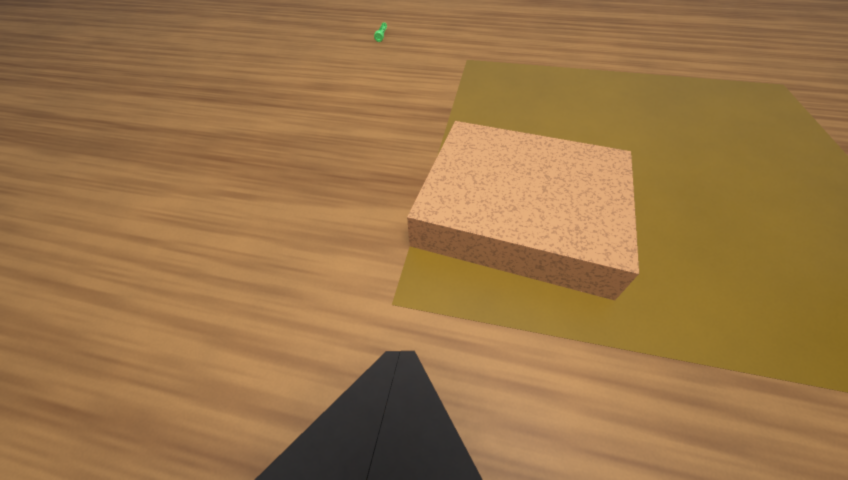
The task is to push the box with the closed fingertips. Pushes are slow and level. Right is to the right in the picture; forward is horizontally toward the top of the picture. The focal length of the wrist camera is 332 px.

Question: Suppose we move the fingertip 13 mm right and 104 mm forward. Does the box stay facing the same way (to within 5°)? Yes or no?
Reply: No

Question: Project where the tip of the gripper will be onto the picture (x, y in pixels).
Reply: (431, 171)

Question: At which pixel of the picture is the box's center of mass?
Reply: (523, 197)

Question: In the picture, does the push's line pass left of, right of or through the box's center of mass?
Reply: Left of it

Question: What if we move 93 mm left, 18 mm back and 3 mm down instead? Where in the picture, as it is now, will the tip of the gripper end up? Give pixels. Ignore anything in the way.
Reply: (131, 415)

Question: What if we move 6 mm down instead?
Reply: (401, 362)
